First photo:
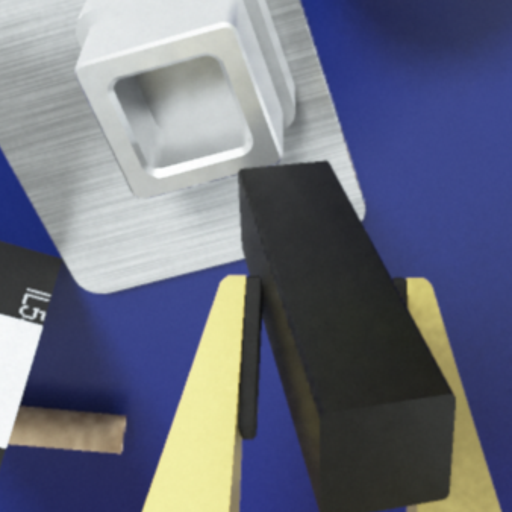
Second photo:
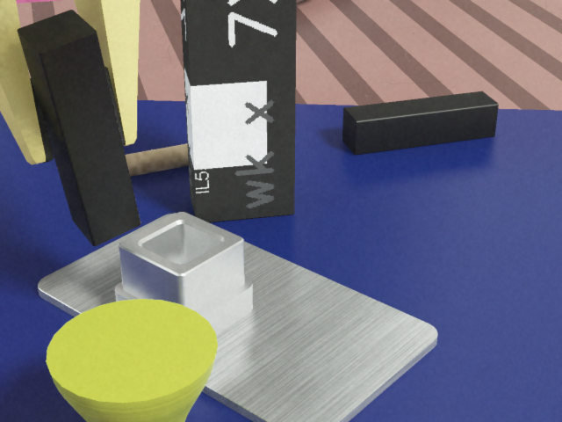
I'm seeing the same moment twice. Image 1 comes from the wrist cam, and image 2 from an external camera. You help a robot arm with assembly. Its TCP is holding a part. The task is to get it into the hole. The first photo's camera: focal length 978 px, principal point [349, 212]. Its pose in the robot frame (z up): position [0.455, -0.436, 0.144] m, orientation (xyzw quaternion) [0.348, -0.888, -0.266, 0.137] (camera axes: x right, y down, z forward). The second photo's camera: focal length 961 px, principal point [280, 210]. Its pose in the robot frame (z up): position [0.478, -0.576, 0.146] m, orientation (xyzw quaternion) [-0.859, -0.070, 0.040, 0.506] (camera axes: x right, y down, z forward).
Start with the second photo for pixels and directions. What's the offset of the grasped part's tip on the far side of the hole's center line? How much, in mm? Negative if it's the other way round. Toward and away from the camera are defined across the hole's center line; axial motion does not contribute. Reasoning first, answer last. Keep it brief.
The second photo: tip at [106, 221], hole at [181, 241]
The first photo: tip at [285, 206], hole at [181, 117]
Let g be the gap along the axis, d the offset away from the second photo's camera, and s the offset to the right in the second photo
s ≈ -18.0 mm
In the second photo it looks 5.9 mm out along the axis: 0.86 g + 0.51 d + 0.02 s = 5.9
In the first photo it looks 9.9 mm out along the axis: 0.49 g + 0.85 d - 0.17 s = 9.9
Solving: g = 3.8 mm, d = 5.9 mm
=> +5.9

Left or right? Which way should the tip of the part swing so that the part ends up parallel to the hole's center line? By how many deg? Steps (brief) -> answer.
Tip at [106, 221]
50 mm back along its center line: [61, 48]
If it were straight, that would be at [87, 27]
The difference has a component of 25.8 px left
At about 4.63 px/mm, that's 25.8 / 4.63 = 5.6 mm
Its back end leans asin(5.6 / 50) = 6° that way, so its tip points right
=> Left, 6 deg

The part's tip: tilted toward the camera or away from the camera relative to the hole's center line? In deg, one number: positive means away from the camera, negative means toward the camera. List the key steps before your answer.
If it were straight, the part would be seen about 61° from end-on
It's seen about 51° from end-on
Its back end leans 61 - 51 = 10° toward the camera, so its tip points away from the camera
=> +10

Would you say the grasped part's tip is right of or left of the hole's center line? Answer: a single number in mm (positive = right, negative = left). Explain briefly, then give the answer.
Tip at [106, 221], hole at [181, 241]
Gap along the axis ≈ 4.0 mm
Pushed straight in, it lands at [107, 235]
Its miss has a component of 72.8 px left
Scale that way ≈ 4.03 px/mm
Offset = 72.8 / 4.03 = 18.1 mm
=> -18.1

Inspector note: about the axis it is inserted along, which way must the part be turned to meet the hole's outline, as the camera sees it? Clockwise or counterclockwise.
counterclockwise

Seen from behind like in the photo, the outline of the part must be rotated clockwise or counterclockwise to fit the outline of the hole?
counterclockwise
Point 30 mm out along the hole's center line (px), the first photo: [160, 246]
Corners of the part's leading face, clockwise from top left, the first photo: [237, 168], [330, 159], [330, 241], [241, 251]
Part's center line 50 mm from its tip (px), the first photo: [376, 430]
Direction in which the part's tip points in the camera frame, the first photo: [-0.24, -0.45, 0.86]
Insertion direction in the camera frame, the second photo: [0.00, 0.87, 0.48]
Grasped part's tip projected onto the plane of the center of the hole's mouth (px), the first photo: [285, 191]

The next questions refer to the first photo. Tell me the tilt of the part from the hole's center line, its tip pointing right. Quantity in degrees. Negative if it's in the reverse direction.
-9

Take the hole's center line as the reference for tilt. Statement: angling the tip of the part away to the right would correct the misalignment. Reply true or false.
true

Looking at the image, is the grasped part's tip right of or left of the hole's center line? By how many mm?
Right, 15.4 mm

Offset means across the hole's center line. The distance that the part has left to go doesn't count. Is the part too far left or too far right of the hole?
right

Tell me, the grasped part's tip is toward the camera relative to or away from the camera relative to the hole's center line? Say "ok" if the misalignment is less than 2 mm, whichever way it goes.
Away

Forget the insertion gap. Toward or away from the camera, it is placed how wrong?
Too far away from the camera
